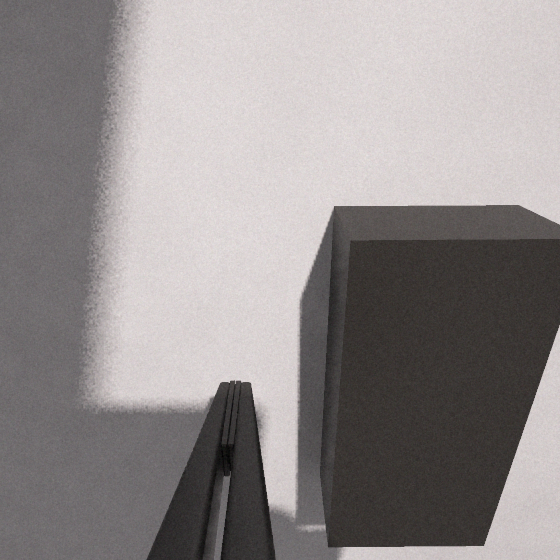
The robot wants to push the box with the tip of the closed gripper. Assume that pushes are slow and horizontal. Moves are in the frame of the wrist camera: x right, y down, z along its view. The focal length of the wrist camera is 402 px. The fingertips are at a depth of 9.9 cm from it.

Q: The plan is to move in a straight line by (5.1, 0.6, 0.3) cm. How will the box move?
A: It slides along with almost no turn.
